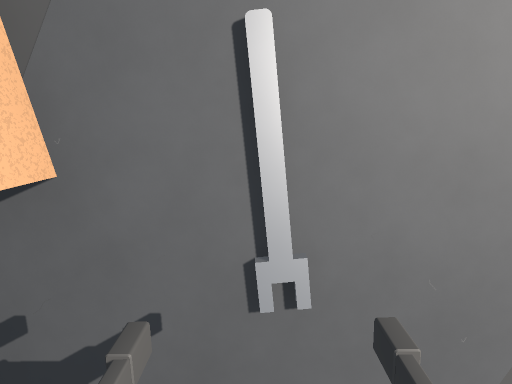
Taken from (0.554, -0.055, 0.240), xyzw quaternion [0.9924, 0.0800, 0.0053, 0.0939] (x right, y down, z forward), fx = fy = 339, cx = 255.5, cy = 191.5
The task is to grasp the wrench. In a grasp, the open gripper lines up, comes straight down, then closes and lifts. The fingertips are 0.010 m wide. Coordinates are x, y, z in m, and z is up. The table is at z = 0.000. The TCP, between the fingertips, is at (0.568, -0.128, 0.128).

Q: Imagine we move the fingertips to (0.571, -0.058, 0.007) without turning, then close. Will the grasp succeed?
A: Yes
